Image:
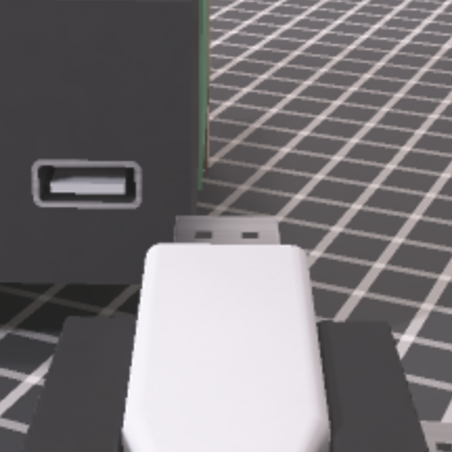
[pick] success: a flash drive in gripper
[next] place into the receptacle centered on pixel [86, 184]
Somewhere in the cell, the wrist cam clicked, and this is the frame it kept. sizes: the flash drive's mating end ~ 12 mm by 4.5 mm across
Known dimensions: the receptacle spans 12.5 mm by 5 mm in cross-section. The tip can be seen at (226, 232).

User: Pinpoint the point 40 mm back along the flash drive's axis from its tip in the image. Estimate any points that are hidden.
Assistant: (226, 414)
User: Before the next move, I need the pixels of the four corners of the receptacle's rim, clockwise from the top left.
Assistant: (37, 165), (135, 166), (135, 202), (39, 201)
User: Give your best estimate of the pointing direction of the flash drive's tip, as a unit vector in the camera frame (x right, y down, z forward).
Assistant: [0.01, -0.36, 0.93]
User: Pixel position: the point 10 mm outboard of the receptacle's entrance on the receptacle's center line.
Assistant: (78, 215)
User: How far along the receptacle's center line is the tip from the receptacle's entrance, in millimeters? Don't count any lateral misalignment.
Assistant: 14.1 mm
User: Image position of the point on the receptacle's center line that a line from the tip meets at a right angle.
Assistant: (74, 229)
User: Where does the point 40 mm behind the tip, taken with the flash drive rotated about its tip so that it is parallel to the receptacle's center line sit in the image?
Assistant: (223, 415)
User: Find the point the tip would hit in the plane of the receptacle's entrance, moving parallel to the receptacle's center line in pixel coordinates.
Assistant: (227, 187)
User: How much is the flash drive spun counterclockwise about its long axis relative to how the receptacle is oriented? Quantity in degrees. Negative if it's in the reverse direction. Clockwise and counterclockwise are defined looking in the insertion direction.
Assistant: 0
